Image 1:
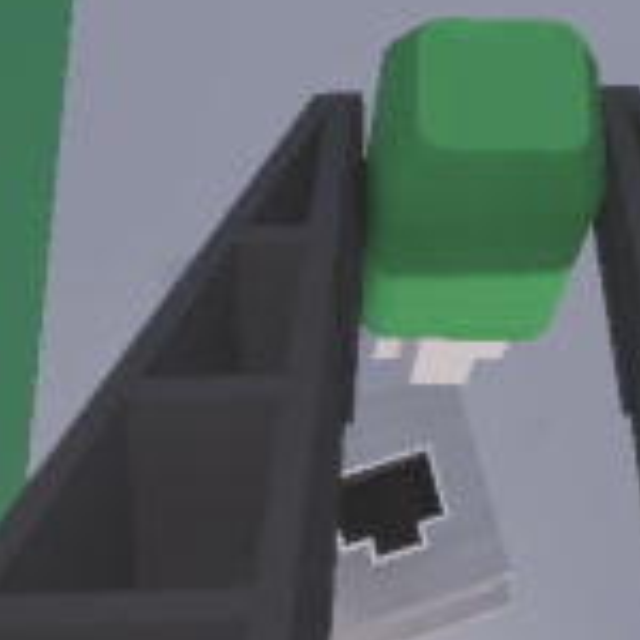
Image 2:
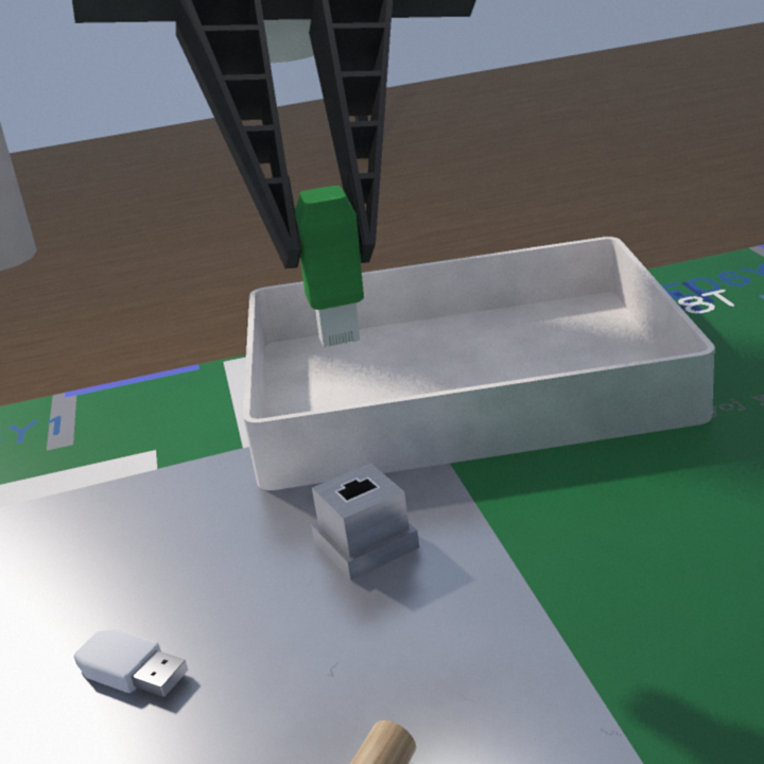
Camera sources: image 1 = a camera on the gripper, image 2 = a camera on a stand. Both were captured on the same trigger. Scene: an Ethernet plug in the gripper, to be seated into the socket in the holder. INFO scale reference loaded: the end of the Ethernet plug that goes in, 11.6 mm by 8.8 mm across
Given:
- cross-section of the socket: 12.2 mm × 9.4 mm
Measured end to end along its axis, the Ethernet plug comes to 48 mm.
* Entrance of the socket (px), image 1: (386, 497)
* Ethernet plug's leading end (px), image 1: (436, 322)
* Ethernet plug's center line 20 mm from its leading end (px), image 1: (459, 237)
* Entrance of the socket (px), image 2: (357, 489)
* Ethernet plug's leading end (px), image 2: (339, 339)
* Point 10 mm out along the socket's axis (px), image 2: (353, 465)
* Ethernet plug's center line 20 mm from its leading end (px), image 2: (332, 282)
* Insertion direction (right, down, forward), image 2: [0.12, 0.88, 0.46]
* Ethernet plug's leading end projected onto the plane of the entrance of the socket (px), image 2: (363, 496)
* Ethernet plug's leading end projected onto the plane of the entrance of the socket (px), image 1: (377, 452)
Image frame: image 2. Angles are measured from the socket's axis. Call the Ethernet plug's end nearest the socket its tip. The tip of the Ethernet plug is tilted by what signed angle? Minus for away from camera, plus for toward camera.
-5°
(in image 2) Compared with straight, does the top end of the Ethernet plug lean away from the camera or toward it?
toward
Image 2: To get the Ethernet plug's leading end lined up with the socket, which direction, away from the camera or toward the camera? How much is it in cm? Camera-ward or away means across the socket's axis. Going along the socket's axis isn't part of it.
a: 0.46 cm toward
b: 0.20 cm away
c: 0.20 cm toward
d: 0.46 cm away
d
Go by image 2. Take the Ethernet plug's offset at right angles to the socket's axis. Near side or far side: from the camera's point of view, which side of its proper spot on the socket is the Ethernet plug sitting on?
Near side
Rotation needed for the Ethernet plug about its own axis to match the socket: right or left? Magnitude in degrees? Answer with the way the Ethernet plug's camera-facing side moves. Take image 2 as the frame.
16 degrees right
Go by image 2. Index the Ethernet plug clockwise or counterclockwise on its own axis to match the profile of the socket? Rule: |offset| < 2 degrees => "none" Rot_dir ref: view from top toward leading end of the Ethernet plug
Counterclockwise
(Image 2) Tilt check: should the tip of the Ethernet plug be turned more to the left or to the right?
right
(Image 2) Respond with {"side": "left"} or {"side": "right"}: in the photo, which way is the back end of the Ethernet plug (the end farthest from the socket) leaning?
{"side": "right"}
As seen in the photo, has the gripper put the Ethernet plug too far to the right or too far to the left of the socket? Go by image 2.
It has put it too far to the right.
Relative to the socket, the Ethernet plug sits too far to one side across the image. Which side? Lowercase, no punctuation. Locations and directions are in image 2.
right
